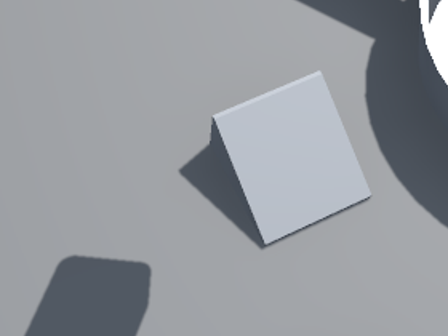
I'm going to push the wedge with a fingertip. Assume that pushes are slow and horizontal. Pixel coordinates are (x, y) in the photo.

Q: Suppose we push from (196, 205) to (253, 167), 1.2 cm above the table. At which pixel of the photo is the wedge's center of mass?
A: (283, 147)

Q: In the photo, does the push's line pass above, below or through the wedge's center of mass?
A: Through it

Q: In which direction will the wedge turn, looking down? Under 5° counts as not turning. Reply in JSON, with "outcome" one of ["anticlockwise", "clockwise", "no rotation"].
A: {"outcome": "no rotation"}
